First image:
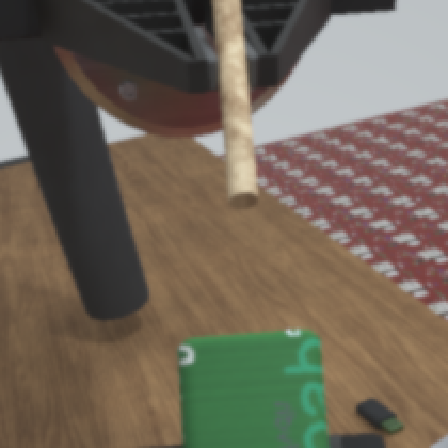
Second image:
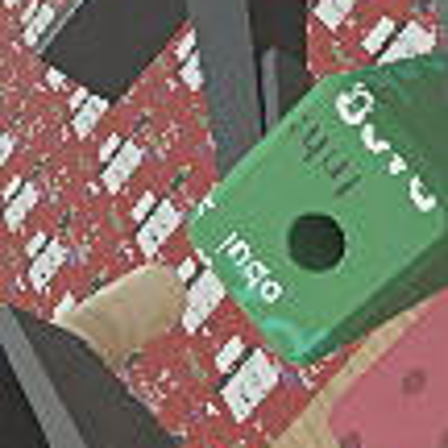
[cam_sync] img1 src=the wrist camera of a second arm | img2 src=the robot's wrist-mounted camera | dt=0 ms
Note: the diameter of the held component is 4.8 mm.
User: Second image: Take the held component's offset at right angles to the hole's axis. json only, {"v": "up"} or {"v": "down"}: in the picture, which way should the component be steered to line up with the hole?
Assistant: {"v": "down"}

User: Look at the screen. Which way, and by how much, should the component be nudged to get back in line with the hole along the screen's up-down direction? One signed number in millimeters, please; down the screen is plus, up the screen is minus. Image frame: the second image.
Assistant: +1.0 mm

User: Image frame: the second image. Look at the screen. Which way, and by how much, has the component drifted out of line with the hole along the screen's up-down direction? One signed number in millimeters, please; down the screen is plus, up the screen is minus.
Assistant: -1.0 mm

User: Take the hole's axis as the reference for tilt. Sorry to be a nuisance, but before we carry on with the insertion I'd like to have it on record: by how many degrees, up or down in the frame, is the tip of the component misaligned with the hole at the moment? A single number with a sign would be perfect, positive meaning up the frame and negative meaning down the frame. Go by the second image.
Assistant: +6°

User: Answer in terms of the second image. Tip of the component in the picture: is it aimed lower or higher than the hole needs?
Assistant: higher
